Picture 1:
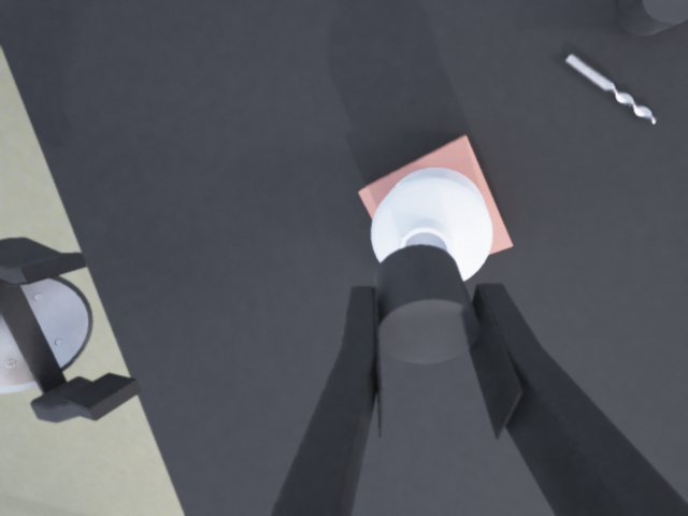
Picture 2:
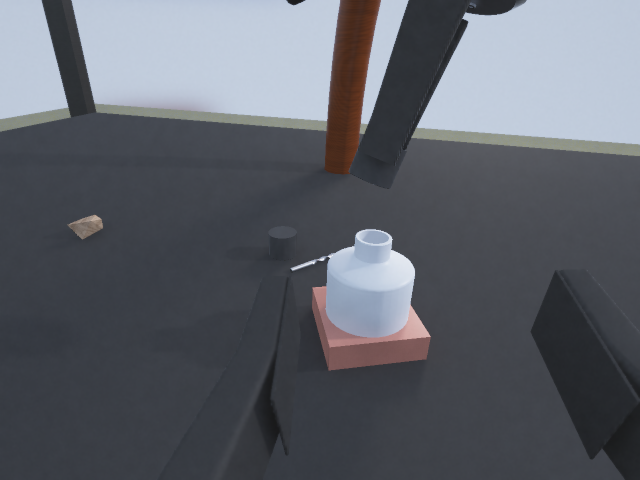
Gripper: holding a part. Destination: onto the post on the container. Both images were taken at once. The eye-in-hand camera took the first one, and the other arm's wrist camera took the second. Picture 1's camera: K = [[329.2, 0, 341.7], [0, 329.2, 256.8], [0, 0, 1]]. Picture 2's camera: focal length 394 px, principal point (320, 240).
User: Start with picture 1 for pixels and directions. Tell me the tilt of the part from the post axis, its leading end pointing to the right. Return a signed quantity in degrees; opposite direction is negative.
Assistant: -15.9

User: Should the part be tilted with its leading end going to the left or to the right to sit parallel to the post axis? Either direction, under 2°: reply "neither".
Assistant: right

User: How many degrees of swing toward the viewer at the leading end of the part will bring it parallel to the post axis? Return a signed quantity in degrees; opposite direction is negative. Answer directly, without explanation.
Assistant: -14.4

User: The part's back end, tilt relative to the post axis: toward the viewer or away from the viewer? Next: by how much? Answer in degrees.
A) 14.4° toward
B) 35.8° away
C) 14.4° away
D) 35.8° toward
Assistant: C

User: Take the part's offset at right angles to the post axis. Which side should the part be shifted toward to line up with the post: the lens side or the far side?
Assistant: the far side

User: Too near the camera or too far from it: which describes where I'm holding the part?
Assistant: Too near the camera.
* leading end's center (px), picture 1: (416, 277)
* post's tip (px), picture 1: (424, 253)
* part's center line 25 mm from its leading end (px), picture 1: (427, 334)
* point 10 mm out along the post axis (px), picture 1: (423, 261)
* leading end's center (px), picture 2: (369, 180)
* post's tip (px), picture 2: (373, 236)
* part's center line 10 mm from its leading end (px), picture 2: (375, 165)
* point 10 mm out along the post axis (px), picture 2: (375, 223)
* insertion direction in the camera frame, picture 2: [-0.03, 0.89, 0.45]
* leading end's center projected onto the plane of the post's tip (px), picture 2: (364, 235)
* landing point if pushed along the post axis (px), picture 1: (425, 240)

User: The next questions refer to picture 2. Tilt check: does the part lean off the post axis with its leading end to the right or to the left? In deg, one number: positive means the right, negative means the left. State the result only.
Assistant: -18.0

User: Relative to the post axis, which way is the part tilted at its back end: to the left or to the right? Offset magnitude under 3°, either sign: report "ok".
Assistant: right

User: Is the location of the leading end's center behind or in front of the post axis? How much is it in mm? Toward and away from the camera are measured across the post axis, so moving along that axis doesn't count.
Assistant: behind, 1 mm
